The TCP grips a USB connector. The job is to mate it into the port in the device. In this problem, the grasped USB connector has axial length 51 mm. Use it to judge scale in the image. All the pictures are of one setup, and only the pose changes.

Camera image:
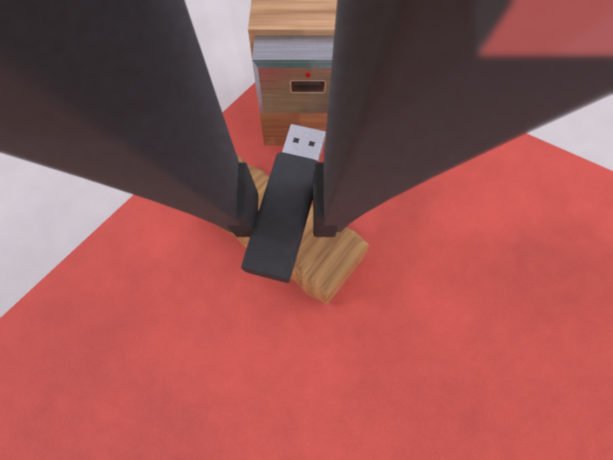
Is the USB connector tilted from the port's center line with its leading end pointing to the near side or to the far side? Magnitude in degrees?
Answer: 12° to the near side
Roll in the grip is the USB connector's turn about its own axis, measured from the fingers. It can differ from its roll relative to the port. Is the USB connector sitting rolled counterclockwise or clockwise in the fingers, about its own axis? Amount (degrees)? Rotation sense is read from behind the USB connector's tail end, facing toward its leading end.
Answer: 2° counterclockwise
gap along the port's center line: 25.0 mm

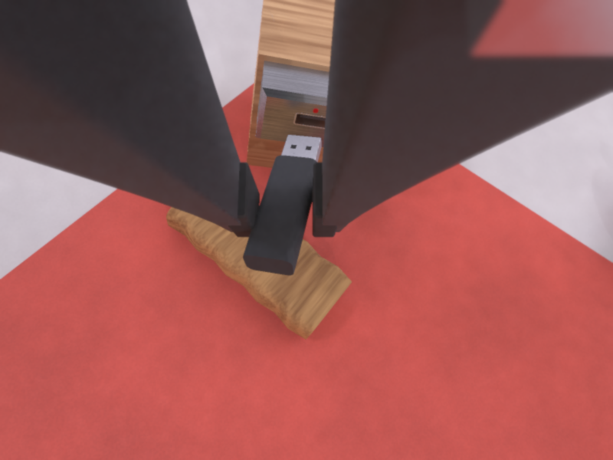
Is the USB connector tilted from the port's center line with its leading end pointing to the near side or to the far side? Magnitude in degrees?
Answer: 4° to the far side
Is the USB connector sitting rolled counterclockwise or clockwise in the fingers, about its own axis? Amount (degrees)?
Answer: 4° counterclockwise
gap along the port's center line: 10.3 mm

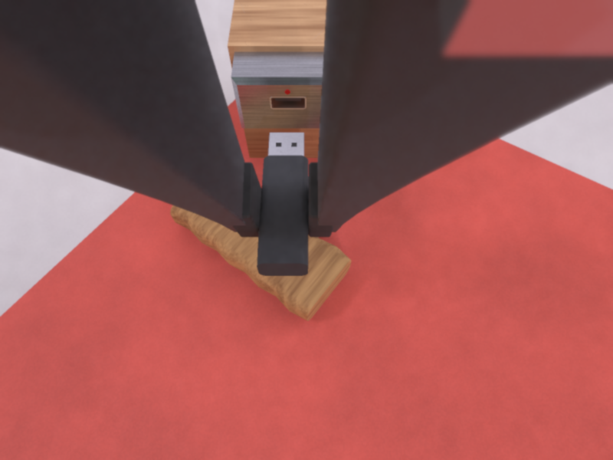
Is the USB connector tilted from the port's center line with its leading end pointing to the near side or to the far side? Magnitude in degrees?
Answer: 0°
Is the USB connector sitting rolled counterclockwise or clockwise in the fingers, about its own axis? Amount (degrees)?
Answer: 0°
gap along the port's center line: 16.5 mm

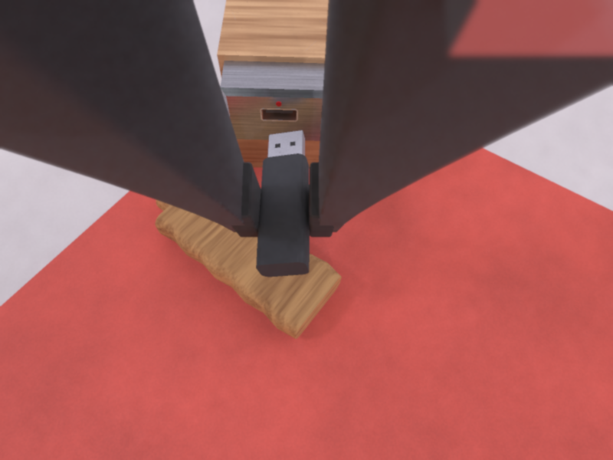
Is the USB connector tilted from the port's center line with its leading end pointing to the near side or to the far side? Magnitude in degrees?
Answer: 0°
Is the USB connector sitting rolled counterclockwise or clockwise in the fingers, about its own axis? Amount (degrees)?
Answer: 11° counterclockwise
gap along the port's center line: 9.2 mm

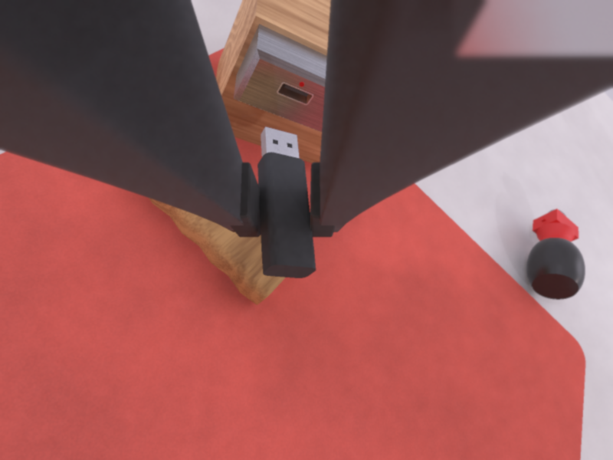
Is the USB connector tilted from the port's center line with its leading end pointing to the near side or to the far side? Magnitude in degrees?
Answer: 3° to the near side
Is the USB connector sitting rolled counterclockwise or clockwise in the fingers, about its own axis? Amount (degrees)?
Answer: 27° clockwise
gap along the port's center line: 23.1 mm

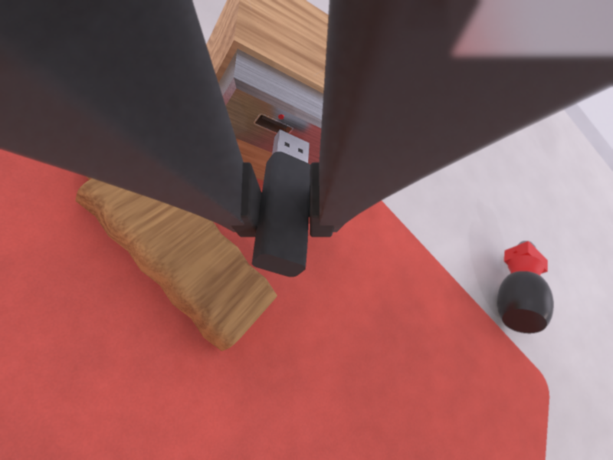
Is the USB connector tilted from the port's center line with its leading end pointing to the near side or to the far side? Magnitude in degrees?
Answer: 4° to the far side
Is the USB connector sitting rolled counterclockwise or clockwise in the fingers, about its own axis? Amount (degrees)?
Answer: 30° clockwise
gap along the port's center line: 3.5 mm
